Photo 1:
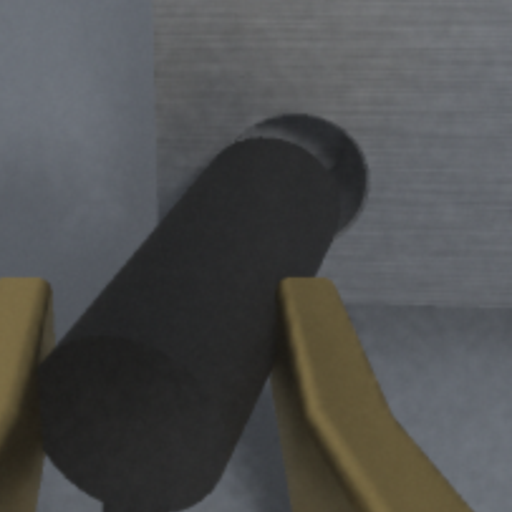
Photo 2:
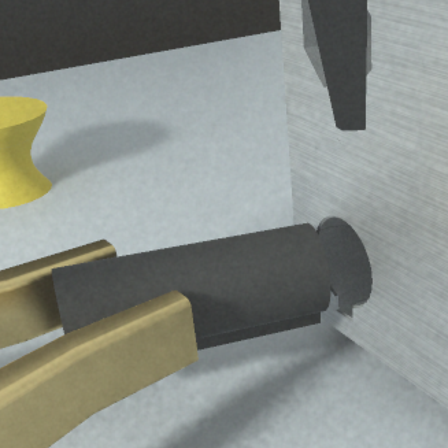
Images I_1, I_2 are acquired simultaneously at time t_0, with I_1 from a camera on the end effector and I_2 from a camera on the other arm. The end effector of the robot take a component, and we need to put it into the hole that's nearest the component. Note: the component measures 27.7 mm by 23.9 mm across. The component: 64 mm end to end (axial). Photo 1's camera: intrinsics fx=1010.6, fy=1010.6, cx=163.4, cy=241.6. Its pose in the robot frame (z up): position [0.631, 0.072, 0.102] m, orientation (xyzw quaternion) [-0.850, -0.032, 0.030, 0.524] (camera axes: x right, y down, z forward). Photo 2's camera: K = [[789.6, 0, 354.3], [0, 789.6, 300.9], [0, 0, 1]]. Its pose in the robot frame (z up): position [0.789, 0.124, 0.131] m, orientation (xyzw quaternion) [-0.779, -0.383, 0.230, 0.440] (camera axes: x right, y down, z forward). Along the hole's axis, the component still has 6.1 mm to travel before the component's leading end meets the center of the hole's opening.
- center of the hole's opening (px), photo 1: (293, 185)
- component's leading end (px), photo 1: (268, 205)
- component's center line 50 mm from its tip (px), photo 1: (167, 362)
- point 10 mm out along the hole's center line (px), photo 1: (295, 209)
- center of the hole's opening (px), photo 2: (342, 262)
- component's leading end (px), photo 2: (314, 267)
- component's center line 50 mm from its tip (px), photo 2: (122, 305)
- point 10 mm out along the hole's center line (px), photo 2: (311, 274)
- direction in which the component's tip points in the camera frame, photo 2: [0.93, -0.20, 0.32]
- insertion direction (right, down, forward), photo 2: [0.80, -0.32, 0.51]
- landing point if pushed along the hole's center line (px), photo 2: (333, 260)
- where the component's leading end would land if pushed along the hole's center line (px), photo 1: (268, 190)
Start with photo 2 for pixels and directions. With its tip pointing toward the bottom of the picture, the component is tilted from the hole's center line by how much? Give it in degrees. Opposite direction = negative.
+8
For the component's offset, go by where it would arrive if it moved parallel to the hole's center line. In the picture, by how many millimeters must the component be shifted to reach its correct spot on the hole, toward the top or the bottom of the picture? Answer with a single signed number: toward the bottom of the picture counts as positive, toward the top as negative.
+1.3 mm
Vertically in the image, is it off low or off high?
High
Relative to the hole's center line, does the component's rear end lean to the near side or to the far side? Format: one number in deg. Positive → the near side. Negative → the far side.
-12
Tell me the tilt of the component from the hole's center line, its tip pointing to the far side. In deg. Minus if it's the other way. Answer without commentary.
-12
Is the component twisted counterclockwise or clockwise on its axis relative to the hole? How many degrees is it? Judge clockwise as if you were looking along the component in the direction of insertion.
clockwise, 1°
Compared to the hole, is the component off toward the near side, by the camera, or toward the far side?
Toward the far side, 4.1 mm.
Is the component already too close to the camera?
No
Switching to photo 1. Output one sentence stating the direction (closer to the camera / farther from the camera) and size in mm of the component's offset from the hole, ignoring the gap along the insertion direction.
The component is 0.8 mm farther from the camera.
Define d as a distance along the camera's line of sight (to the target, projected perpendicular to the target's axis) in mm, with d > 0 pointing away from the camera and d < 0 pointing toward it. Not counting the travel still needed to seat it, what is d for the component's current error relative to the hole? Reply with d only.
0.8
